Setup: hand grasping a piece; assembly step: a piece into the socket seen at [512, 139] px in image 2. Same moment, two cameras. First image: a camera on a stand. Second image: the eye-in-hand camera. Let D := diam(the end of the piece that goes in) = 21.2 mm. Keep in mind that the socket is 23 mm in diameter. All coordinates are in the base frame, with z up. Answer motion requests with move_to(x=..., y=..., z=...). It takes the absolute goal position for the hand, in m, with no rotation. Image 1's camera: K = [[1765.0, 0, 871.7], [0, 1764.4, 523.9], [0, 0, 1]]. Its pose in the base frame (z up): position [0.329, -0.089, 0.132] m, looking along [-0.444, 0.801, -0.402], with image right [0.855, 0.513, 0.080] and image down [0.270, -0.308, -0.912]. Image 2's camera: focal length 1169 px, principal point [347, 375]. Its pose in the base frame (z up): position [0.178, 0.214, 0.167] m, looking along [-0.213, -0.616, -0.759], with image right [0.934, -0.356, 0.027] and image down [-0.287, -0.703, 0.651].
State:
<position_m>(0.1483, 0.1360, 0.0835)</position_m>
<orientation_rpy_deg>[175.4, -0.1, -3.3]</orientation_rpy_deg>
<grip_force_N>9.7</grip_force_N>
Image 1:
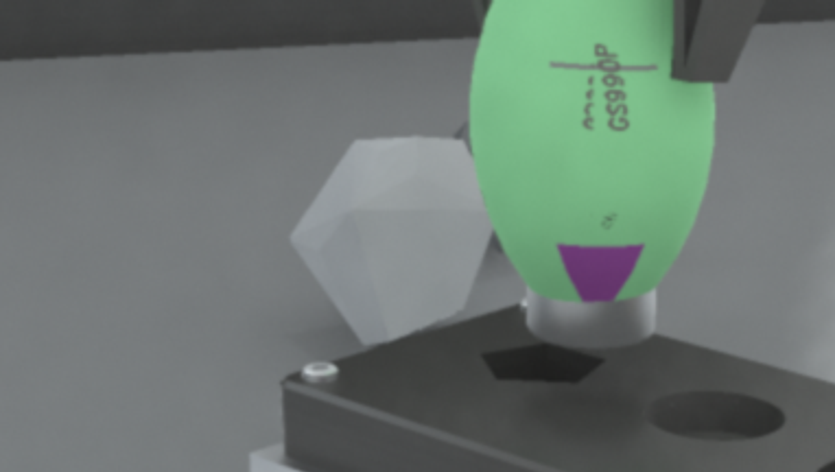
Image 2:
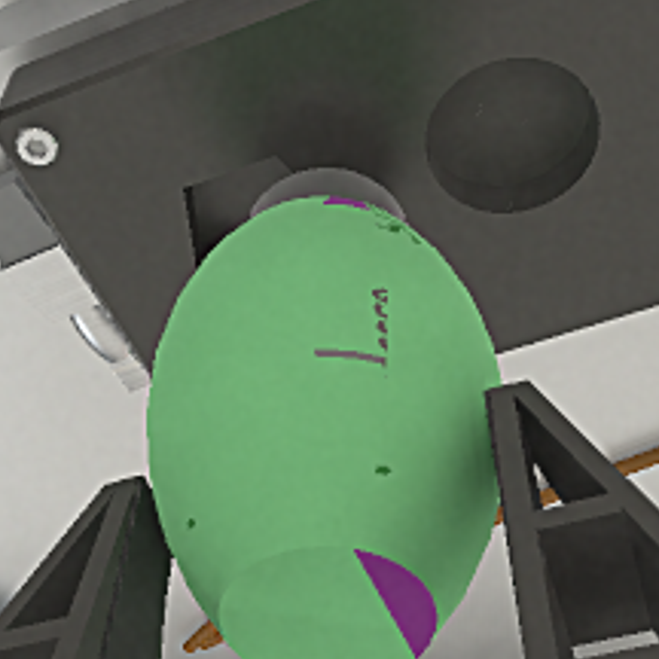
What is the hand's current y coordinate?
0.1360 m
